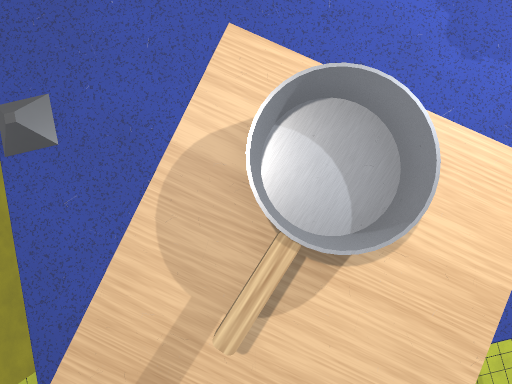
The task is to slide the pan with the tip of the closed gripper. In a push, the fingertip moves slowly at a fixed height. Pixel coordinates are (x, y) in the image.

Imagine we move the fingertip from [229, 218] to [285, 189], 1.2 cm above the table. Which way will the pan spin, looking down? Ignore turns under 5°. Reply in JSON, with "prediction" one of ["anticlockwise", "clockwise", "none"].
{"prediction": "none"}
